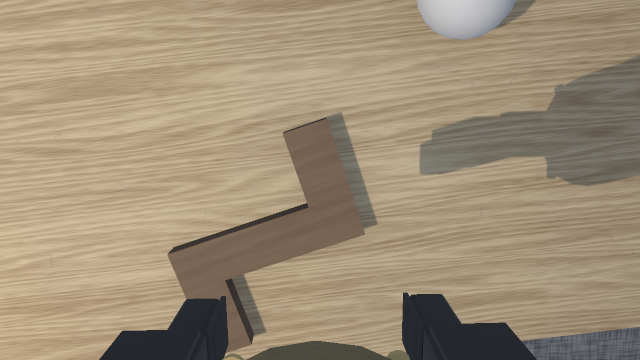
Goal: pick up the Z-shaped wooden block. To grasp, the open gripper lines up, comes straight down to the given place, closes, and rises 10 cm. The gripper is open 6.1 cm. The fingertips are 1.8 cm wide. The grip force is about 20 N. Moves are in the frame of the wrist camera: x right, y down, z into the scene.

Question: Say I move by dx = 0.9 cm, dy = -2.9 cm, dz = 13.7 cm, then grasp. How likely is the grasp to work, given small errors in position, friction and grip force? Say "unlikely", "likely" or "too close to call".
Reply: unlikely
